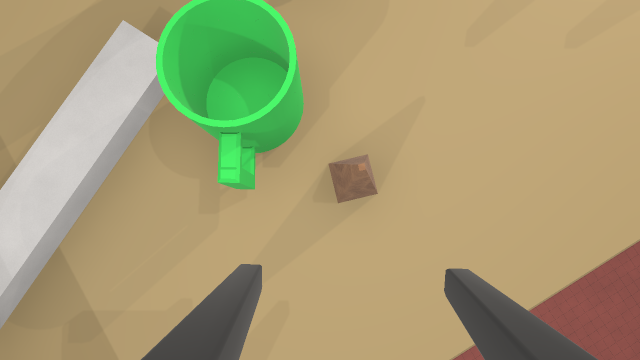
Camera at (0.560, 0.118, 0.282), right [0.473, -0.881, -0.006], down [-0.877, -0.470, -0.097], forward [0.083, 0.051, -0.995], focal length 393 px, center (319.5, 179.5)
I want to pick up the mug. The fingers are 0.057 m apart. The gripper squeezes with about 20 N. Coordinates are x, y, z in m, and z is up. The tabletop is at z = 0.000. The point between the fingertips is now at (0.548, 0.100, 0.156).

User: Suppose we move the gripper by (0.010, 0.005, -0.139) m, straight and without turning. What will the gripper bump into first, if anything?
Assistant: Nothing

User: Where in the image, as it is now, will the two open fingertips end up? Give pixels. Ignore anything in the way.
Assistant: (294, 229) and (379, 230)

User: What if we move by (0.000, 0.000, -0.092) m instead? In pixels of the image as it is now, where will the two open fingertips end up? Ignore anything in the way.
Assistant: (287, 251) and (392, 254)

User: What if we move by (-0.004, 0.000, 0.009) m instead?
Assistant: (251, 292) and (449, 296)

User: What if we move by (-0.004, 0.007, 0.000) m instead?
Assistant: (237, 278) and (419, 282)

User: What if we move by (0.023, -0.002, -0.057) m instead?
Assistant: (308, 215) and (432, 217)
